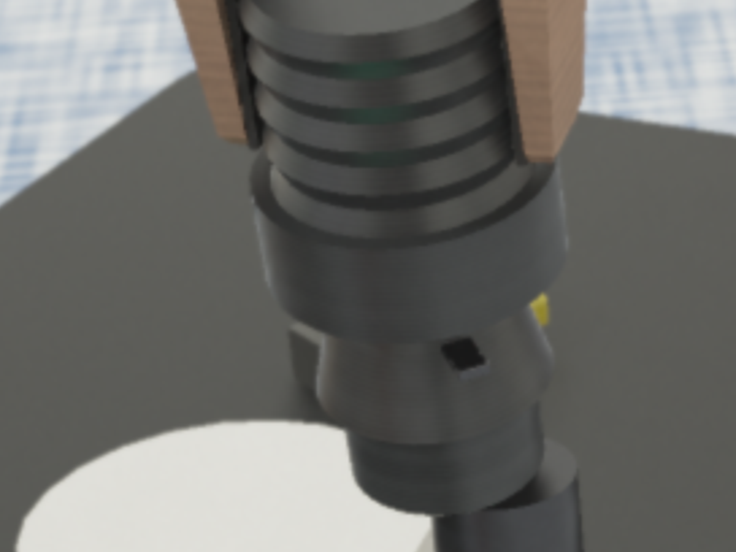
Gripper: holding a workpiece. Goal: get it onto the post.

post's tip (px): (501, 471)
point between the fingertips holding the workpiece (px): (403, 130)
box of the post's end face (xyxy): [425, 433, 577, 510]
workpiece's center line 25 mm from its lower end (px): (416, 251)
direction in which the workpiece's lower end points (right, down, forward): [0.04, 0.78, 0.63]
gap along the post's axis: 2 mm
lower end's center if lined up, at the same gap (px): (500, 457)
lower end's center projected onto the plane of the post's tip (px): (449, 472)
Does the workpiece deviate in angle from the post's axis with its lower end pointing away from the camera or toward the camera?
away
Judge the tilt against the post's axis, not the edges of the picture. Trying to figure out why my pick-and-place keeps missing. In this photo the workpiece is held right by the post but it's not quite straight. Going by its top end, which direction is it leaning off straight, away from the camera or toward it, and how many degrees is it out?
Toward the camera, 7°
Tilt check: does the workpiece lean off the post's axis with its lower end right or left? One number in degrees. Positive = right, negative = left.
2
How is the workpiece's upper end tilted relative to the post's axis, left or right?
left
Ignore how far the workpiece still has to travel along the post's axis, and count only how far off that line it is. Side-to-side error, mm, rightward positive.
-5 mm
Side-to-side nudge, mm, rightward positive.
5 mm
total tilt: 7°
